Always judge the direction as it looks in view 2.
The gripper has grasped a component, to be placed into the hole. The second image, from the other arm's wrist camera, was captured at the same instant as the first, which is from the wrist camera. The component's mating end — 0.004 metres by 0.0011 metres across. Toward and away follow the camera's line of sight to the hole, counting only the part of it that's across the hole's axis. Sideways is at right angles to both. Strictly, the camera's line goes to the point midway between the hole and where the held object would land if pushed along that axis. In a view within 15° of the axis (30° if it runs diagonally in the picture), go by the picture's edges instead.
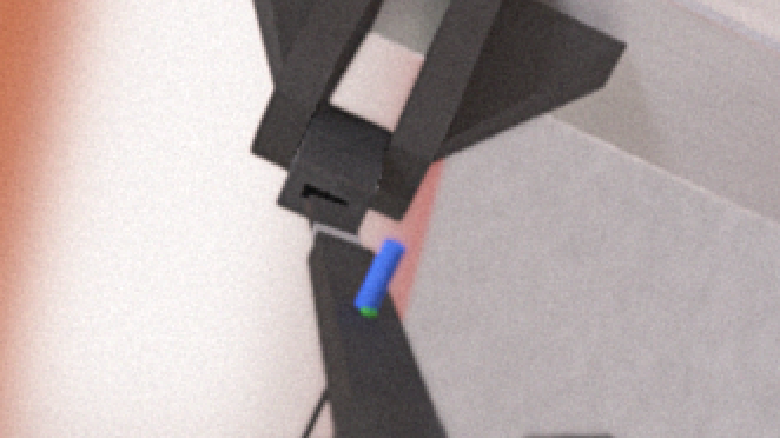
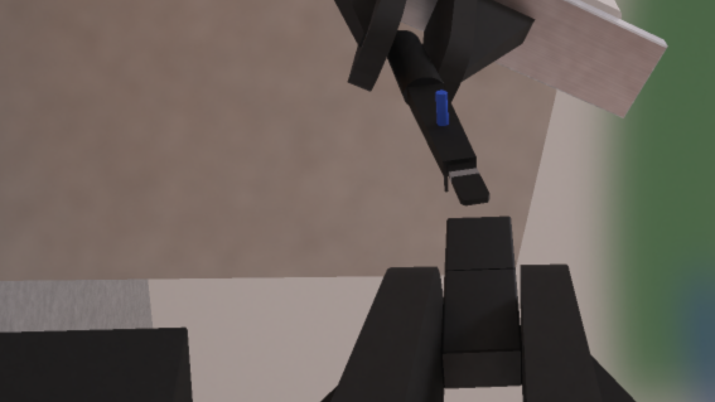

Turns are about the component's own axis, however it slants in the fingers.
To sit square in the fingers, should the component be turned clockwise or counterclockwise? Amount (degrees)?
clockwise, 27°
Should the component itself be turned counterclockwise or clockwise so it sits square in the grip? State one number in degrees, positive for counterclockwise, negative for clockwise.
-27
